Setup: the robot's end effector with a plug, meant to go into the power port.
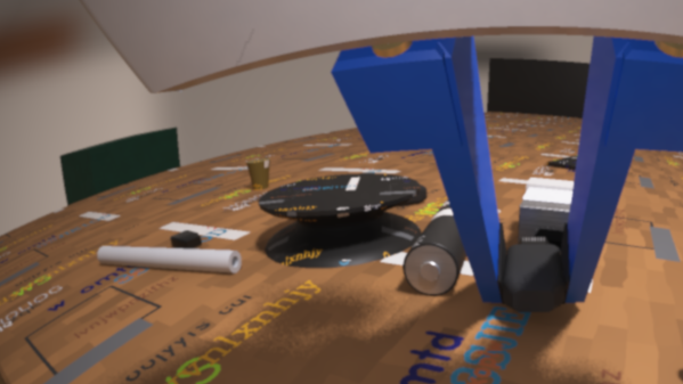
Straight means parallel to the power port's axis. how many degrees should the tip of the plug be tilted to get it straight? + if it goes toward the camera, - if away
-2°
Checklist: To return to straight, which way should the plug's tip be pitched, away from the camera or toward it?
The tip should be pitched 2° away from the camera.
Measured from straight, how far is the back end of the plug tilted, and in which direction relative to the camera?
2°, away from the camera
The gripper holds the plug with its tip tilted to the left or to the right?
The tip is tilted to the left.
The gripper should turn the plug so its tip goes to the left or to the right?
So the tip goes to the right.
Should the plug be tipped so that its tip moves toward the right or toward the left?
Its tip should move toward the right.
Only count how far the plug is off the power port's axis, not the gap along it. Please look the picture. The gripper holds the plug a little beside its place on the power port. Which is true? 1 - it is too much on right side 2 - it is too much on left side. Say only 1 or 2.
2
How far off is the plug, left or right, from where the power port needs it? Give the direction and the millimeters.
5.7 mm left
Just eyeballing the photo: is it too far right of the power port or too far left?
It's too far left.
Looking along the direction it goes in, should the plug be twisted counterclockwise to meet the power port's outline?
No.
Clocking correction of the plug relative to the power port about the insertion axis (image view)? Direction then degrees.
CW 4 deg
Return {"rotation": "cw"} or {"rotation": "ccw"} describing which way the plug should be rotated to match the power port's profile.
{"rotation": "cw"}
